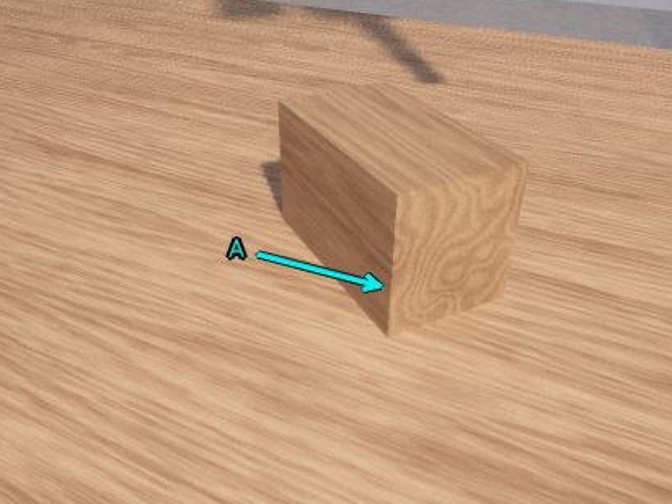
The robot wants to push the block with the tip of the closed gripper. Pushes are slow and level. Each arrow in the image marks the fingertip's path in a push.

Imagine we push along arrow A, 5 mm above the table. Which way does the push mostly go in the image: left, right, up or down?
right

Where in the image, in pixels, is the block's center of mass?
[386, 195]

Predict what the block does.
It slides, and turns counterclockwise by about 15° (seen from above).
